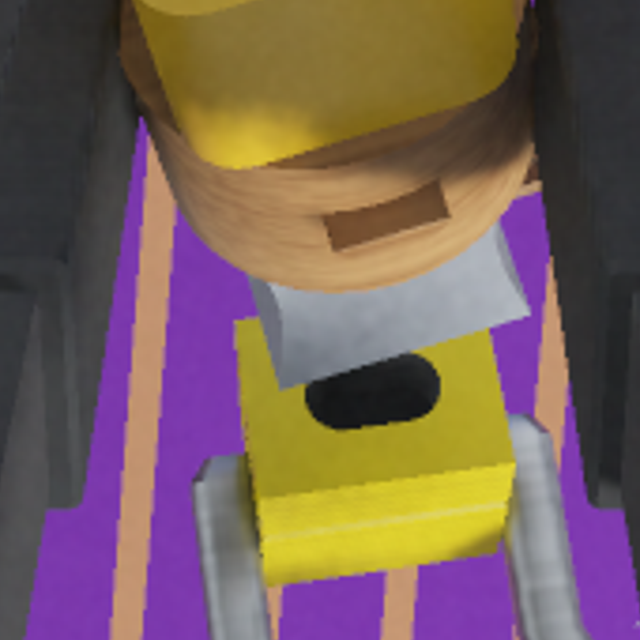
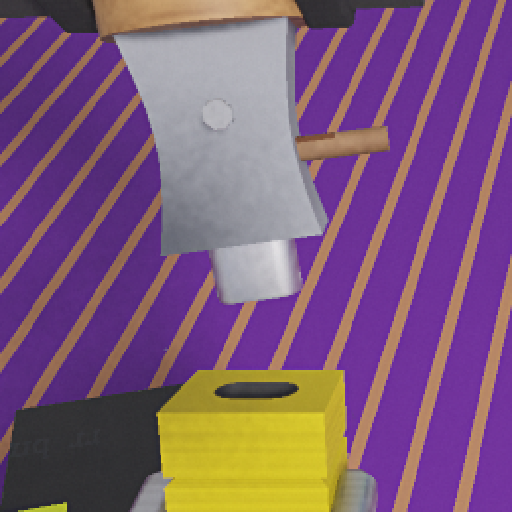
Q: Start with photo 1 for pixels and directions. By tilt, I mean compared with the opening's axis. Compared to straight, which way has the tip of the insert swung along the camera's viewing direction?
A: Away from the camera
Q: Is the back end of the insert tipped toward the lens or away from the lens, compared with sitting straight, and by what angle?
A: Toward the lens, 2°
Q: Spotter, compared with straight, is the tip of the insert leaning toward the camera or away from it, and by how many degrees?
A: Away from the camera, 2°
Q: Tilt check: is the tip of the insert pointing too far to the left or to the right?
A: right
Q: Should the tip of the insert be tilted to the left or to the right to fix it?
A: The tip should be tilted to the left.
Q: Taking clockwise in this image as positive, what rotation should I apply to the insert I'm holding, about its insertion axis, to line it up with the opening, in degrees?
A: +7°
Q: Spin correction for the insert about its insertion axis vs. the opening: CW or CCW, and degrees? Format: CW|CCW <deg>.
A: CW 7
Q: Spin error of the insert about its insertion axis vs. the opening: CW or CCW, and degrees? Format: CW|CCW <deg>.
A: CCW 7
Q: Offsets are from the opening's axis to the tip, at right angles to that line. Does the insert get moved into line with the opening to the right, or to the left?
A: left
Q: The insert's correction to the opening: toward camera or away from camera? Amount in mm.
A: Toward camera, 1 mm.
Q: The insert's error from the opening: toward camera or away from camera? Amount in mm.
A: Away from camera, 1 mm.
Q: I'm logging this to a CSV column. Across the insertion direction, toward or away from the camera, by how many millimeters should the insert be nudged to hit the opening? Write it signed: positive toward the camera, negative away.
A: 1
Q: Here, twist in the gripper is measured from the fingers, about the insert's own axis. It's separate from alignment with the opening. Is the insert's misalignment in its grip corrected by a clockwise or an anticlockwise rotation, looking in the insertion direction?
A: Clockwise
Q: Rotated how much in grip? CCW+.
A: +16°
